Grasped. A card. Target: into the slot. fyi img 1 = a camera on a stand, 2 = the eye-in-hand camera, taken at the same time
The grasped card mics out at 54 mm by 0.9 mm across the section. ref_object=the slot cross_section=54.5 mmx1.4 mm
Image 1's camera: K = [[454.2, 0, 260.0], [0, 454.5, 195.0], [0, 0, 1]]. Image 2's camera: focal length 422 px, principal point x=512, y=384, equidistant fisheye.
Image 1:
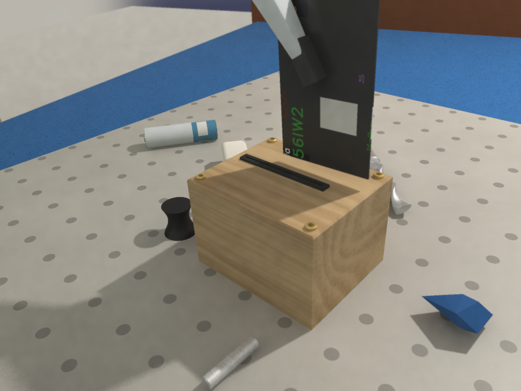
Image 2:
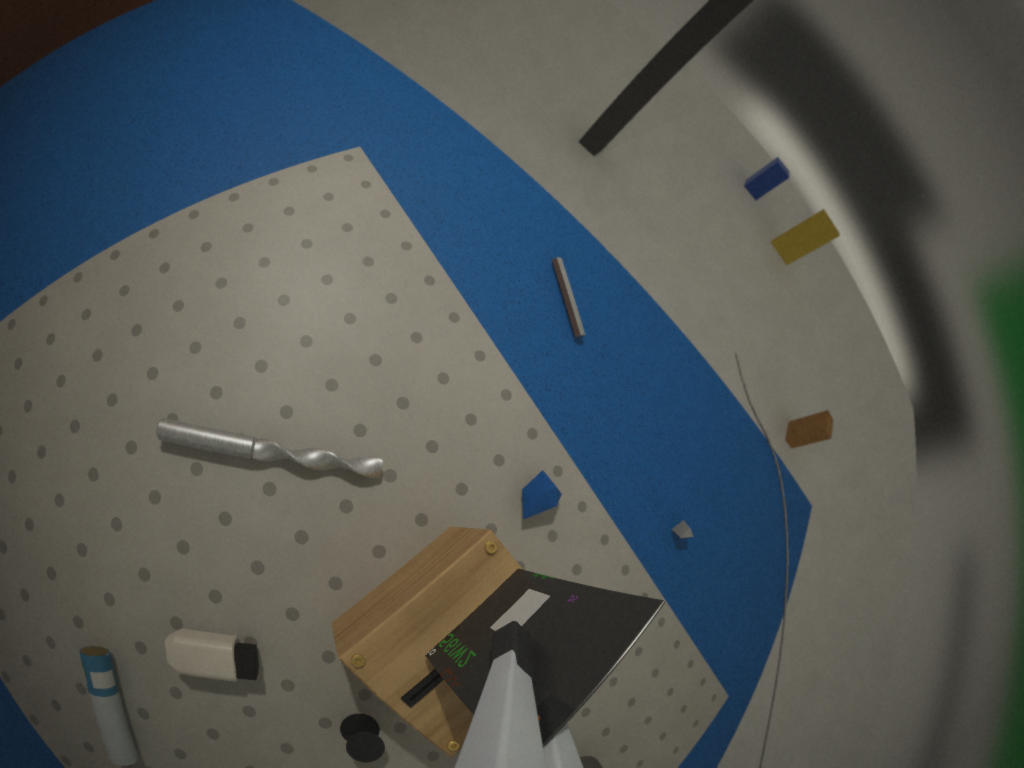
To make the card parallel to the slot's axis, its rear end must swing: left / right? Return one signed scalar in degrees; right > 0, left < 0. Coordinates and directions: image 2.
1
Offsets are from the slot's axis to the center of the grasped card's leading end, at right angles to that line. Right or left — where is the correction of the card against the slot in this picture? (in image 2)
Left
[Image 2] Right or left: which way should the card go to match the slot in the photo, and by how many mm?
Left, 5.9 mm
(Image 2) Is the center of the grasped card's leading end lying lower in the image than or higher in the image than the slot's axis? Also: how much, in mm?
Higher, 21.5 mm
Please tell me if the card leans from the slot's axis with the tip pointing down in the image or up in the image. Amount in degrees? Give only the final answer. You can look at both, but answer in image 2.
Up, 1 degree
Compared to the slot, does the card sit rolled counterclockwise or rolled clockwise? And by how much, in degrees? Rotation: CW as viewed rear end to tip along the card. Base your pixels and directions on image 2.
Counterclockwise, 1 degree
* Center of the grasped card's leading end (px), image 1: x=323, y=166
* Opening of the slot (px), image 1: x=281, y=170
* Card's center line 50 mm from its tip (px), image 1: x=323, y=72
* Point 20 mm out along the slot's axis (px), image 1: x=280, y=136
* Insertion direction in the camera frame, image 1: [0.05, 0.85, 0.52]
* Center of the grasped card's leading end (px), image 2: x=473, y=612
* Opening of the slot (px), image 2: x=457, y=659
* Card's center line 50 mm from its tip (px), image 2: x=529, y=646
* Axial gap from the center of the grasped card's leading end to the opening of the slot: 3.1 mm
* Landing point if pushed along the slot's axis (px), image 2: x=470, y=610
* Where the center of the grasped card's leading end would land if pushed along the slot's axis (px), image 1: x=323, y=171
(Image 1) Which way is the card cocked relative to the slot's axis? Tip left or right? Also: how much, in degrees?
Right, 1 degree
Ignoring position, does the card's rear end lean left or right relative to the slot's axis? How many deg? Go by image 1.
Left, 1 degree
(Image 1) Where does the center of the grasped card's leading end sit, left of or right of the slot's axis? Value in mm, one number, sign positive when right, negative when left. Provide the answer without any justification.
22.3
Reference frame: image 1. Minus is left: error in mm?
22.3 mm
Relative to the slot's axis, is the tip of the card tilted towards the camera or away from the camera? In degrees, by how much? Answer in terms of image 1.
Towards, 1 degree
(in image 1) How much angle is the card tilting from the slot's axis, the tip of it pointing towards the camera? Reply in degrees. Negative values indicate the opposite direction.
1
